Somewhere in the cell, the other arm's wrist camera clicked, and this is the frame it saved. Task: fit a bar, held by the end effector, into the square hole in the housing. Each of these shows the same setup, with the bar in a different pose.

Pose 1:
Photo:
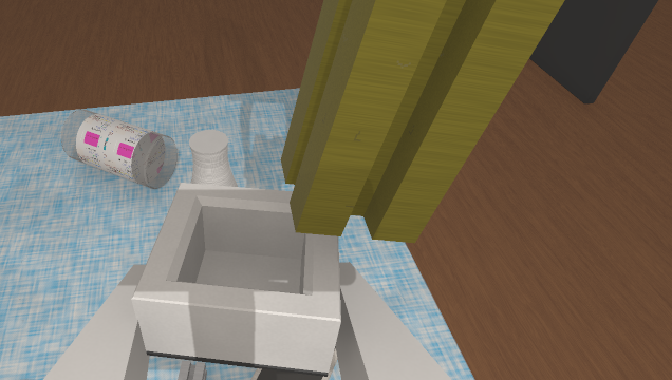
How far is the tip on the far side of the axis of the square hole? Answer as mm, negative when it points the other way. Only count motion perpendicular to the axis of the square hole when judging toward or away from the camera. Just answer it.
10
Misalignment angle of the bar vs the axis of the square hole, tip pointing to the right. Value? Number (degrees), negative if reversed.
-10
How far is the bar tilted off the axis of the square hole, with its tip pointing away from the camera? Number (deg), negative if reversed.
0
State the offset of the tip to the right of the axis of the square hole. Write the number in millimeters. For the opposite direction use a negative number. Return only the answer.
24
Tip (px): (343, 198)

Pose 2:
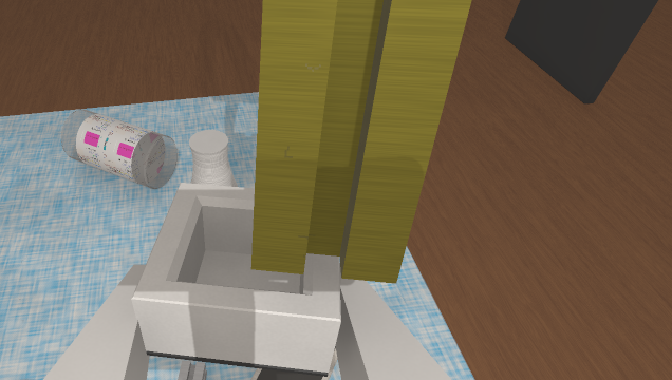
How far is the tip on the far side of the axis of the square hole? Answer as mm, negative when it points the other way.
-7
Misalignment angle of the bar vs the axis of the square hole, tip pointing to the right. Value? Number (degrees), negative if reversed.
0
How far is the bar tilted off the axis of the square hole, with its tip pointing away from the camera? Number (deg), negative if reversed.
-10
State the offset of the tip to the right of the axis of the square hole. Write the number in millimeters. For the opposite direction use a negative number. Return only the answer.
18
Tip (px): (321, 239)

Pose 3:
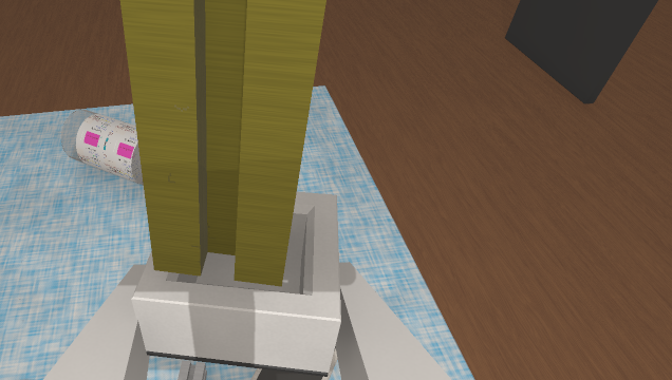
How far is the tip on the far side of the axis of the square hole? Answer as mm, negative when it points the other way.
-2
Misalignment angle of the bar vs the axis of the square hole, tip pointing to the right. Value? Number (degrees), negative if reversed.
-3
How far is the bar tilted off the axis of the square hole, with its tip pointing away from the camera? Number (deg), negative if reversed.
0
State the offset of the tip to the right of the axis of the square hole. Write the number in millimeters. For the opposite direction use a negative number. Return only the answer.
-5
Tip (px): (227, 237)
